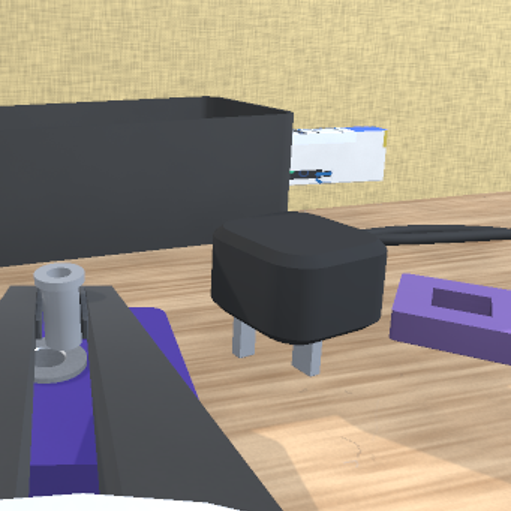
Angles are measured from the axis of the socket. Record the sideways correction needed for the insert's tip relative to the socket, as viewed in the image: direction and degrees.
Left, 2.7°
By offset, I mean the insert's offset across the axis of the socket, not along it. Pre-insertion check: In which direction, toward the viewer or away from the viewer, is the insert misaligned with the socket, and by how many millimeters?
Toward the viewer, 12.5 mm
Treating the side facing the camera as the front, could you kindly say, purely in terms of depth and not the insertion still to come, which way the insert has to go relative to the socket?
Toward the back
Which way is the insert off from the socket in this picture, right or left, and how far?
Right, 4.3 mm
